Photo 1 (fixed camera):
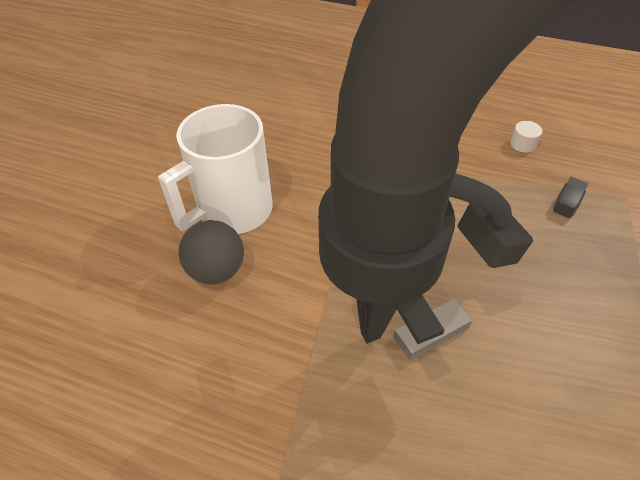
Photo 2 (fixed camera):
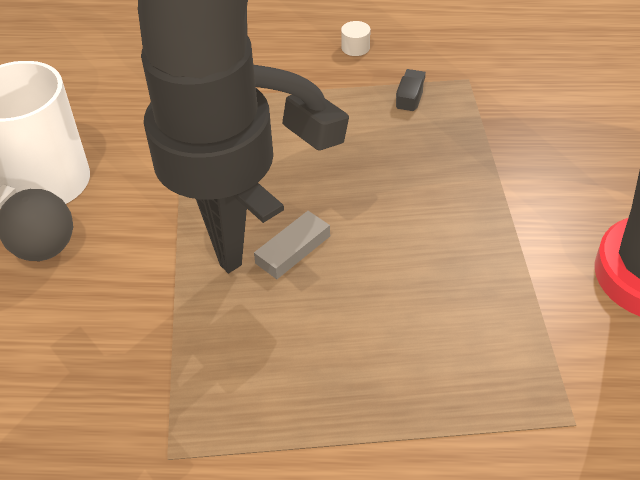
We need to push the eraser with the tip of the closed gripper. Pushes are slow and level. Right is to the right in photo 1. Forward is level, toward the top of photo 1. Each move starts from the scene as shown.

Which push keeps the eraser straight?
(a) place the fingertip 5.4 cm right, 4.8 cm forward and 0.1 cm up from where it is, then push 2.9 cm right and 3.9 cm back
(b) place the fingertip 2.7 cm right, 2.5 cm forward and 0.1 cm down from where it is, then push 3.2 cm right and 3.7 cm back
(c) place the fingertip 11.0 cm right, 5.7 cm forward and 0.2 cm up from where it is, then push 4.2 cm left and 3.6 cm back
(c)

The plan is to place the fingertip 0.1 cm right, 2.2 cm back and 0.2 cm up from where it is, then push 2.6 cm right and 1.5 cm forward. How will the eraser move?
It slides along with almost no turn.
